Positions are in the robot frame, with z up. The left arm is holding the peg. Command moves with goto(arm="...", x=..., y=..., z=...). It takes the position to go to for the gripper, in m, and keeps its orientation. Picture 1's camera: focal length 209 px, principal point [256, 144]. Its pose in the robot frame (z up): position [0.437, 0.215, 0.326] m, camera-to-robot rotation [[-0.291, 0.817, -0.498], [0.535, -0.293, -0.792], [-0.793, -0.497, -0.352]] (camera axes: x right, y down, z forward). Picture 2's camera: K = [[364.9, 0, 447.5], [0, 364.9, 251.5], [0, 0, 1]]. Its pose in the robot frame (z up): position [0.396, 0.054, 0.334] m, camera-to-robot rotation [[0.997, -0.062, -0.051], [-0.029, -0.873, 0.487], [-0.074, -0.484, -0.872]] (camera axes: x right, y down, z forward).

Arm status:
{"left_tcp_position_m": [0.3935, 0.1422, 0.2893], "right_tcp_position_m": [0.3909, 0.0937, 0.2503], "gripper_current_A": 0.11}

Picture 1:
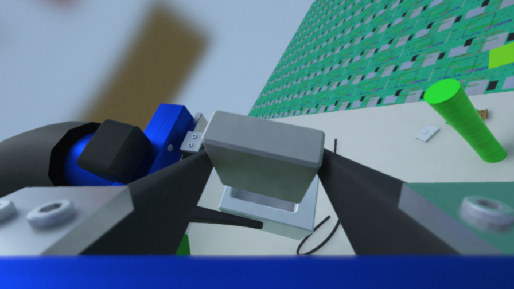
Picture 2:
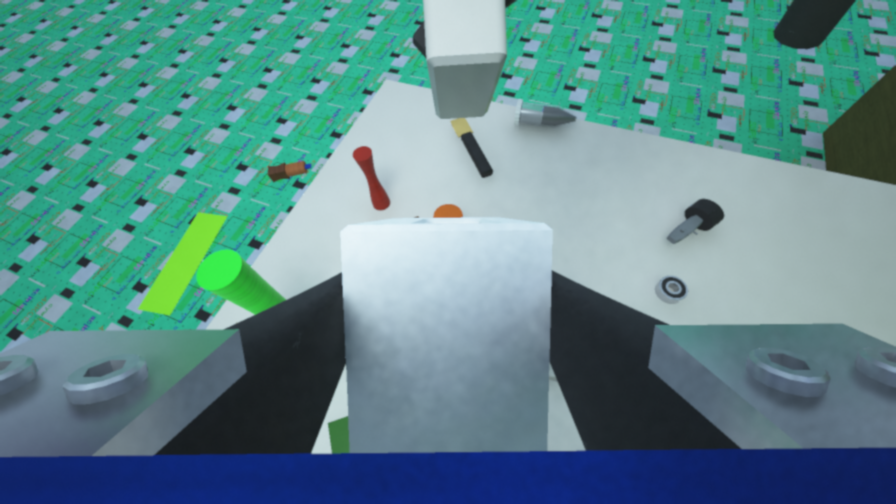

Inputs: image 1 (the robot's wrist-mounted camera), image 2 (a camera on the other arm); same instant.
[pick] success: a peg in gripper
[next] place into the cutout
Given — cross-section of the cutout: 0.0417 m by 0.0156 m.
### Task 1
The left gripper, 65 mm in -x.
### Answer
goto(arm="left", x=0.3285, y=0.1422, z=0.2893)
